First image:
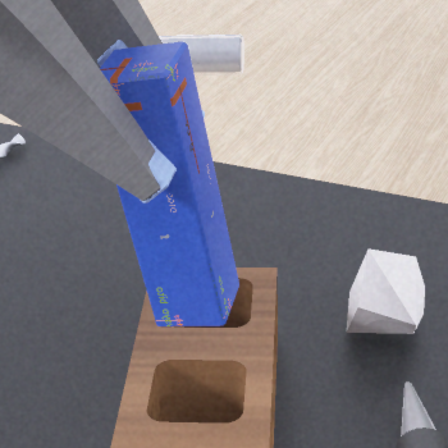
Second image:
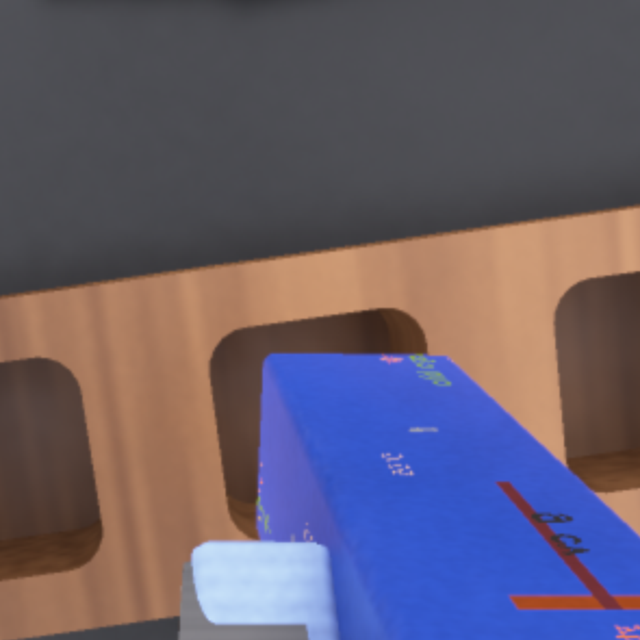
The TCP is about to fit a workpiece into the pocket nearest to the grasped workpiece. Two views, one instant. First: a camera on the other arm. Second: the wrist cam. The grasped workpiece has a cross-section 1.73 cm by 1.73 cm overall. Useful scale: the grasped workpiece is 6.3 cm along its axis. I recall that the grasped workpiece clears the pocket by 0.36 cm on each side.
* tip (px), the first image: (199, 306)
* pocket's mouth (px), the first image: (197, 390)
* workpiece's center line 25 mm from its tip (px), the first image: (177, 218)
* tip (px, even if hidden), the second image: (352, 444)
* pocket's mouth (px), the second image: (326, 426)
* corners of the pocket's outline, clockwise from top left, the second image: (203, 333), (422, 301), (445, 516), (233, 547)
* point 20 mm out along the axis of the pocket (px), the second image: (354, 452)
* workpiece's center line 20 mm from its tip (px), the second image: (394, 517)
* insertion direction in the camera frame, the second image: [-0.04, -0.18, 0.98]
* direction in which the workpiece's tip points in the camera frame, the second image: [-0.05, -0.32, 0.95]
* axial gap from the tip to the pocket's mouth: 26.0 mm
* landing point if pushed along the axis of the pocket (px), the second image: (316, 411)
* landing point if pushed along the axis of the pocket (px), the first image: (204, 387)

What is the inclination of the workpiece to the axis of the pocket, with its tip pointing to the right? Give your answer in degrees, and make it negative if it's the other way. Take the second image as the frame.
-0.8

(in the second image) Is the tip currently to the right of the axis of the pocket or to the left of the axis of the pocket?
left

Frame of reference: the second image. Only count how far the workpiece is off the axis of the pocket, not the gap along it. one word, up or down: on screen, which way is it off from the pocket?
up

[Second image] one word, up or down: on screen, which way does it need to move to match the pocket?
down

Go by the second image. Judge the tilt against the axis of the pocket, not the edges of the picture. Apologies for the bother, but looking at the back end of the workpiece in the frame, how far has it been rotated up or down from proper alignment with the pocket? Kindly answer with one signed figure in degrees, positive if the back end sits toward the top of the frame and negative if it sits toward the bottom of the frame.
-8.3°

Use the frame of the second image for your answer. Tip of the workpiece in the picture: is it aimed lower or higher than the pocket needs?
higher

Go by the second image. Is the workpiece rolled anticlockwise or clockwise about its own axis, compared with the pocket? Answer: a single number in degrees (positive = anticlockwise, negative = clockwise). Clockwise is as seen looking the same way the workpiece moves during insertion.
-9.0

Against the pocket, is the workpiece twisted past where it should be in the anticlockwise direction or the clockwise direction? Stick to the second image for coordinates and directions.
clockwise

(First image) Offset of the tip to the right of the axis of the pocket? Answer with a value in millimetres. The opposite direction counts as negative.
2.0

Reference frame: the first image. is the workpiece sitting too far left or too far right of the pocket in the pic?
too far right

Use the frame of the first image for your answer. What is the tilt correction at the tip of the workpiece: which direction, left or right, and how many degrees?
Left, 8.2°

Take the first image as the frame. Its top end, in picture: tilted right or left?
left

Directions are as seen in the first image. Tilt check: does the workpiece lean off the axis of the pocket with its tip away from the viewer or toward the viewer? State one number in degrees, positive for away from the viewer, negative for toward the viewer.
-1.5
